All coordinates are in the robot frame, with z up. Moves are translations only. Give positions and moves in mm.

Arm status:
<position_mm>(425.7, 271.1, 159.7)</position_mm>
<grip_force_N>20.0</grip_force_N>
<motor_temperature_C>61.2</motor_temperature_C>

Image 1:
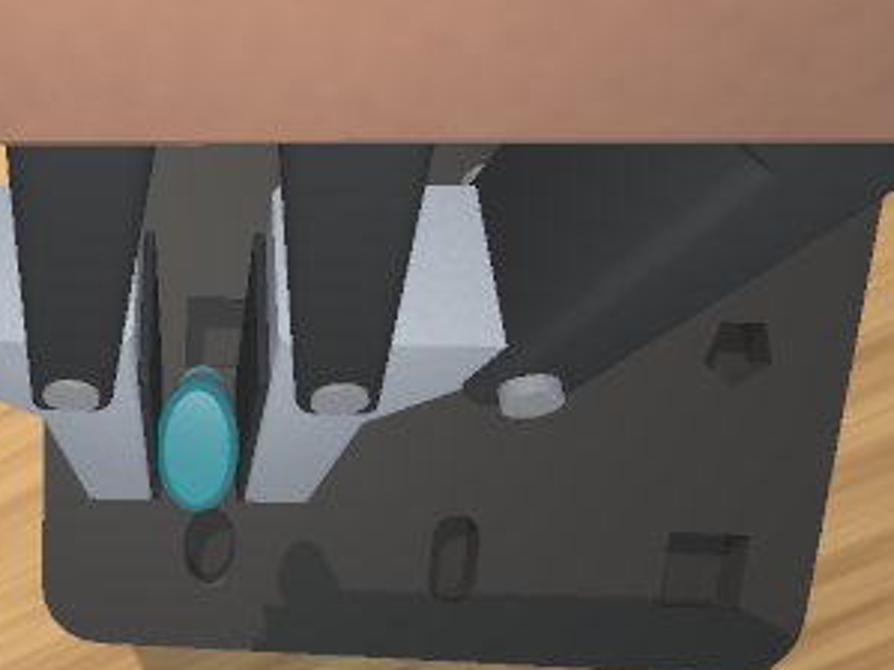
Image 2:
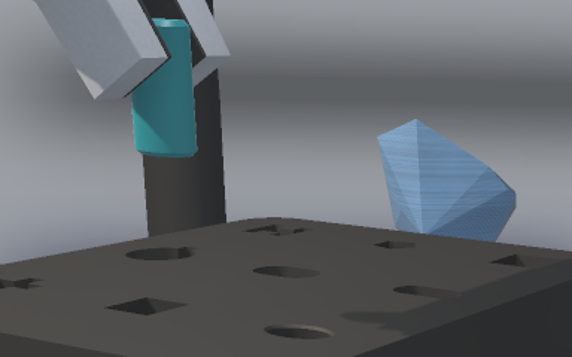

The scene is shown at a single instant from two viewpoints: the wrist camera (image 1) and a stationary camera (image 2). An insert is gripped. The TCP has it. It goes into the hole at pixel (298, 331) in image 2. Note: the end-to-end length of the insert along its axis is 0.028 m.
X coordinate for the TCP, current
425.7

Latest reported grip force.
20.0 N
